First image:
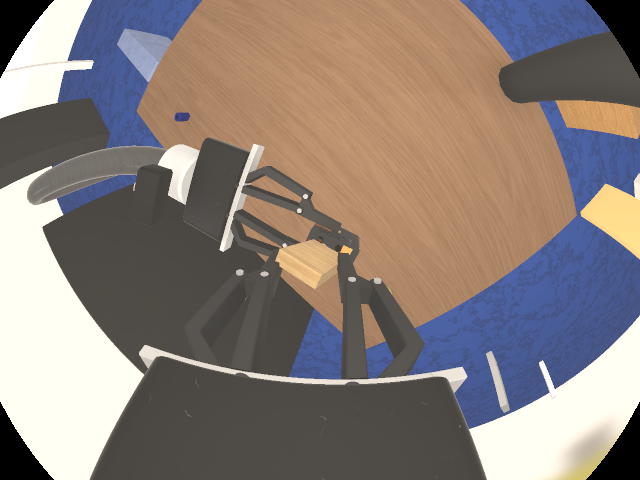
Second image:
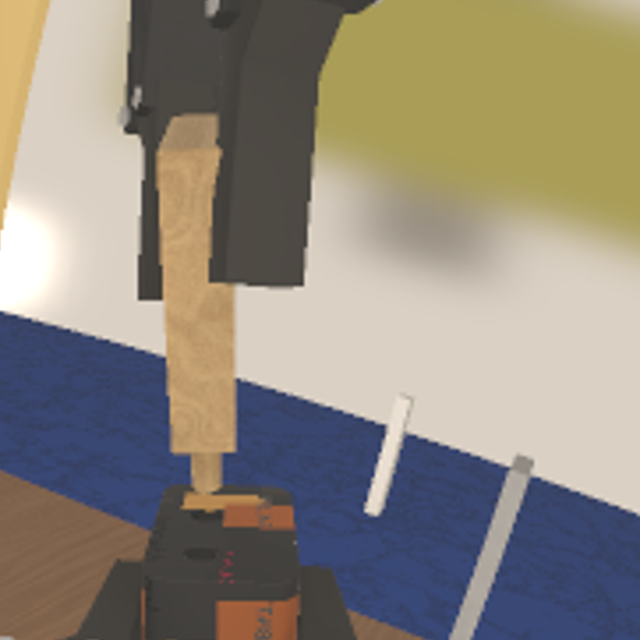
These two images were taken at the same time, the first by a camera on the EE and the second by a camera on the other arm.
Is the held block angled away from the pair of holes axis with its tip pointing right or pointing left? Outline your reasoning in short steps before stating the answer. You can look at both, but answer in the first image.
Tip at (332, 251)
50 mm back along its center line: (307, 263)
If it were straight, that would be at (324, 275)
The difference has a component of 20.2 px left
At about 1.46 px/mm, that's 20.2 / 1.46 = 13.8 mm
Its back end leans asin(13.8 / 50) = 16° that way, so its tip points right
Answer: right

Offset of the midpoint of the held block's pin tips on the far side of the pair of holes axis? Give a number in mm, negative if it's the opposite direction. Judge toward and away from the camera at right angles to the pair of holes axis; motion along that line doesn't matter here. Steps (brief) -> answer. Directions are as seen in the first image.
The first image: tip at (332, 251), pair of holes at (329, 244)
The second image: tip at (207, 458), pair of holes at (204, 532)
Let g be the gap along the axis, d the offset away from the first image's camera, and s the offset to the right in the first image
s ≈ 5.6 mm
In the first image it looks 4.8 mm out along the axis: 0.32 g + 0.95 d - 0.04 s = 4.8
In the second image it looks 14.9 mm out along the axis: 0.92 g + 0.01 d + 0.39 s = 14.9
Solving: g = 13.8 mm, d = 0.6 mm
Answer: 0.6

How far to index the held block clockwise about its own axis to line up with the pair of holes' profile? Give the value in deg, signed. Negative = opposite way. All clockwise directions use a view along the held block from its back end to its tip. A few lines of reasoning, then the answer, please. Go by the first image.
Across its tip, its midline runs from (321, 245) to (344, 258)
Matched to the pair of holes, that would run from (321, 244) to (344, 258)
So it's rolled about 2° counterclockwise
Answer: 2

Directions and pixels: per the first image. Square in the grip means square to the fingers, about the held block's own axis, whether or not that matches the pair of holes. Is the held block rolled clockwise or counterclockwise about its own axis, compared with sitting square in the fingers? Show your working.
Across its tip, its midline runs from (321, 245) to (344, 258)
Square in the fingers, that would run from (320, 249) to (345, 253)
So it's rolled about 21° clockwise
Answer: clockwise

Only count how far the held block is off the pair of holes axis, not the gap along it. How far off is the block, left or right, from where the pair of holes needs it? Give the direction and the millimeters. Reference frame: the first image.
5.6 mm right

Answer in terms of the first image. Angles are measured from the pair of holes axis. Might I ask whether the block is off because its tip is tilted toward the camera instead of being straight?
No

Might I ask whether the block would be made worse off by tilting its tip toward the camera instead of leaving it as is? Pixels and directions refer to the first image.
No
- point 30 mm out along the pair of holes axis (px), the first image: (324, 254)
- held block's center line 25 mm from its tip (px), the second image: (204, 346)
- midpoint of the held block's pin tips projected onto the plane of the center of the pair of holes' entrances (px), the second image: (206, 522)
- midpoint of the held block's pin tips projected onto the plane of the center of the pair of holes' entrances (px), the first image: (334, 246)

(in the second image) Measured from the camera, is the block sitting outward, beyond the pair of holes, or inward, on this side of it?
Outward

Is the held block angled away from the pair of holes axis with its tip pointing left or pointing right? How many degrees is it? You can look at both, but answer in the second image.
right, 2 degrees
